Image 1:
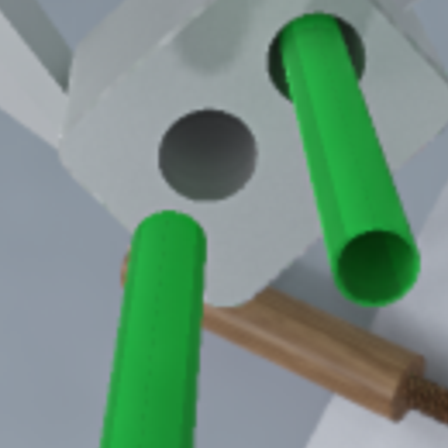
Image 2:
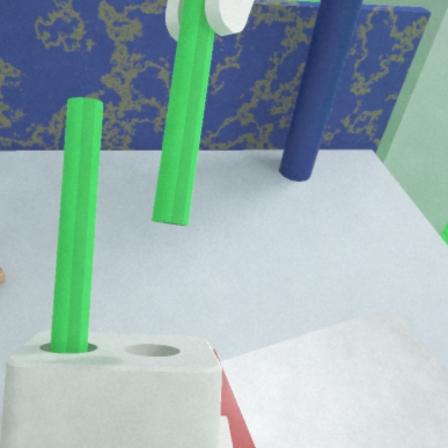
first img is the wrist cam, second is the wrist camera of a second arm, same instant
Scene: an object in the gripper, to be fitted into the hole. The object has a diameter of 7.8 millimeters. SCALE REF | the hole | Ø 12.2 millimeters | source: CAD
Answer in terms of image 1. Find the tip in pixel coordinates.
(169, 244)
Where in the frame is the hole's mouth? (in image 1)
(208, 156)
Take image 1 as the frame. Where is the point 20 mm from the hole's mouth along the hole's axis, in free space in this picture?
(213, 228)
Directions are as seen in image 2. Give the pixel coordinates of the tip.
(169, 223)
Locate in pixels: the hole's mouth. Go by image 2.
(152, 350)
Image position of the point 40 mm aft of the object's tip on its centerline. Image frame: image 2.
(195, 44)
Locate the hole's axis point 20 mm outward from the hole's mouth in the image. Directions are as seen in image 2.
(157, 256)
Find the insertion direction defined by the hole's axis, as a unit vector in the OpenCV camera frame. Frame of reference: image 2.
[-0.05, 0.99, -0.10]
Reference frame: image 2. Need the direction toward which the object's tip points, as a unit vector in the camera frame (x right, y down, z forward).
[-0.14, 0.98, -0.11]
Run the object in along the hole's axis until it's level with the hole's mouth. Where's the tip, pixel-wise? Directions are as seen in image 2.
(163, 355)
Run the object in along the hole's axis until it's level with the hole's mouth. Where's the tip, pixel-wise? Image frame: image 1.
(168, 142)
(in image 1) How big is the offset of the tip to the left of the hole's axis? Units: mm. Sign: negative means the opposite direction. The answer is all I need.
4.7
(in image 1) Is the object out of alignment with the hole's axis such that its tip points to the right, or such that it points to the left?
right
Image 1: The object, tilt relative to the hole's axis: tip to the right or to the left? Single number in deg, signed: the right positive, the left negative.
4
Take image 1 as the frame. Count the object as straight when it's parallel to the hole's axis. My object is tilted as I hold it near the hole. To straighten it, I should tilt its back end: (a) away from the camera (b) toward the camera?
b
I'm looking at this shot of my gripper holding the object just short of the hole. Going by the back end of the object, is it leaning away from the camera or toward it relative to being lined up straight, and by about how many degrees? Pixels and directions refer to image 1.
Away from the camera, 4°
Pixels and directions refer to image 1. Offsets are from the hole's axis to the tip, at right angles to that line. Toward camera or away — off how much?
2.1 mm toward the camera.
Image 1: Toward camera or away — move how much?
2.1 mm away from the camera.
